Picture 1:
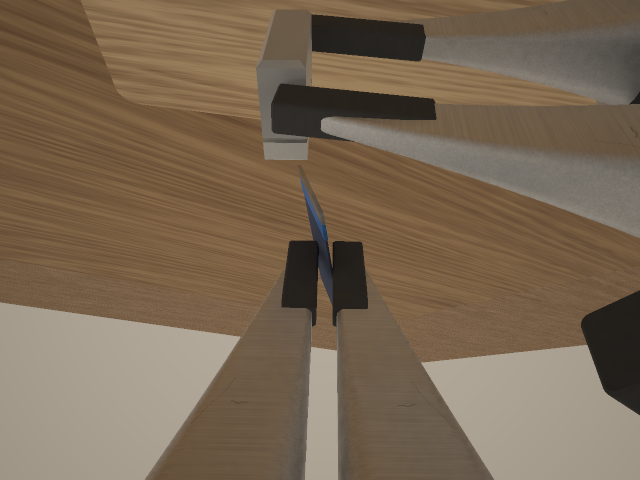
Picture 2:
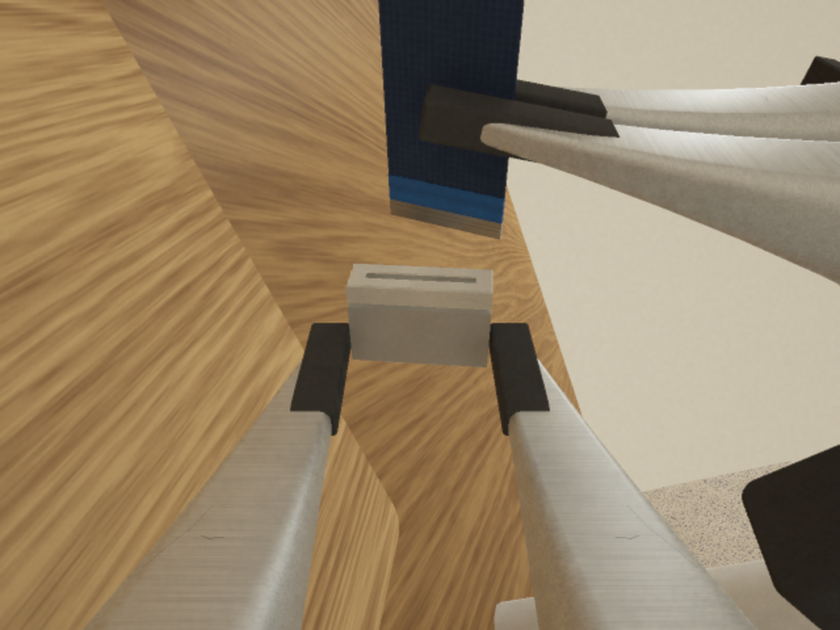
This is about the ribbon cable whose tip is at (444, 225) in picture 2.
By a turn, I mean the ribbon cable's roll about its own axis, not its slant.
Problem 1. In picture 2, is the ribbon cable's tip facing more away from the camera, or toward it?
Away
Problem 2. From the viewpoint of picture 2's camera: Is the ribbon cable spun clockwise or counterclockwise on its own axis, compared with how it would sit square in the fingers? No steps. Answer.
Clockwise
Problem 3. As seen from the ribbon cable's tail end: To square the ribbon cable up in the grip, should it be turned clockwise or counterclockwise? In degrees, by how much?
Counterclockwise, 17°
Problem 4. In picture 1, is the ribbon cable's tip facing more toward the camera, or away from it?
Toward
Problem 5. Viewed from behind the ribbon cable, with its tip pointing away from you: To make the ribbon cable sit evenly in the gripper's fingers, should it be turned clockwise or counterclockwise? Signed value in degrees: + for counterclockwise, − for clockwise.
17
